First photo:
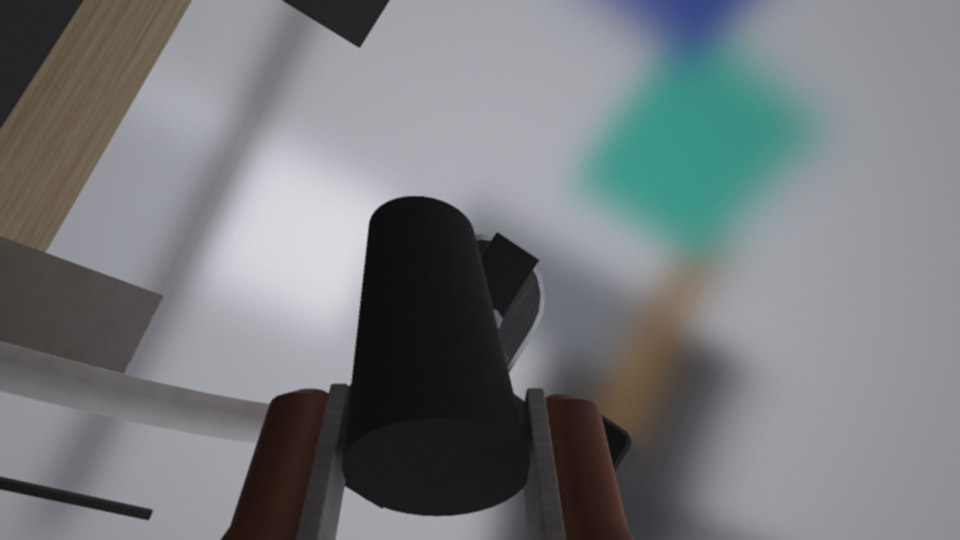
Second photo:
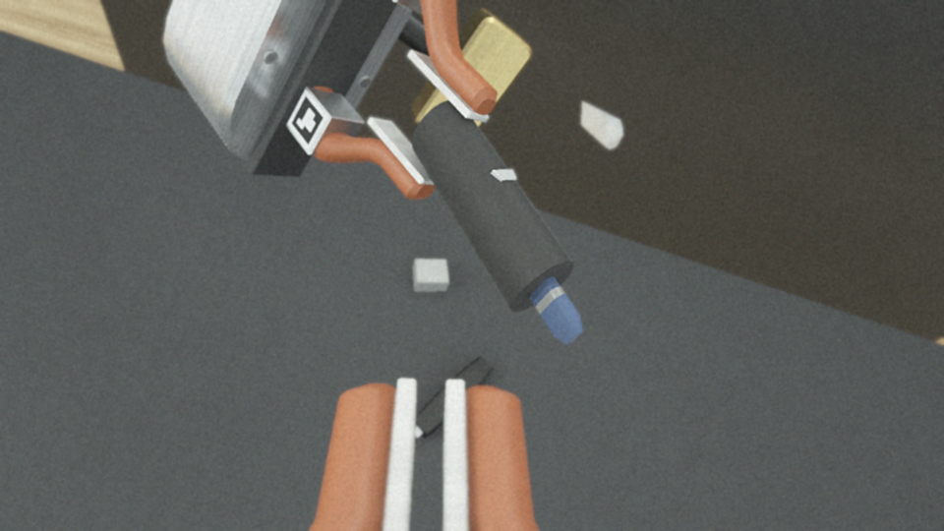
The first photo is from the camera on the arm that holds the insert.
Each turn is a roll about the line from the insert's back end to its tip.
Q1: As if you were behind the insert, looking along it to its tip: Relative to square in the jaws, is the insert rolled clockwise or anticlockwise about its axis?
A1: clockwise
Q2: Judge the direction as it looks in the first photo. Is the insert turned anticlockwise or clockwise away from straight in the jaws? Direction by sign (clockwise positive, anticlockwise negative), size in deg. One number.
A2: +14
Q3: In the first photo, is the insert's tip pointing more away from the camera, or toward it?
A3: away
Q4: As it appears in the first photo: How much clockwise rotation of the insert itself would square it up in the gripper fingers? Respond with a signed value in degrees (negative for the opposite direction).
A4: -14
